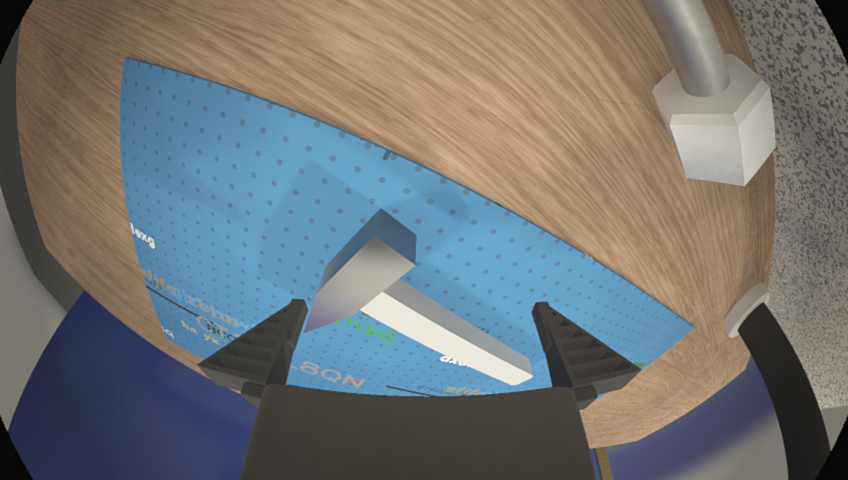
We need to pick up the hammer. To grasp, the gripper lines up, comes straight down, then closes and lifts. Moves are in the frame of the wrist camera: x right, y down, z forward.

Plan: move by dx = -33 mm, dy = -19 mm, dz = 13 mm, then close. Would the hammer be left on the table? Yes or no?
No

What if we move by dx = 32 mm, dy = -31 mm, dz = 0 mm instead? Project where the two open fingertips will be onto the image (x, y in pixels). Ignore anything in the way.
(371, 238) and (591, 241)

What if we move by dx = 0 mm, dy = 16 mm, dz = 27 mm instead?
(327, 321) and (513, 323)
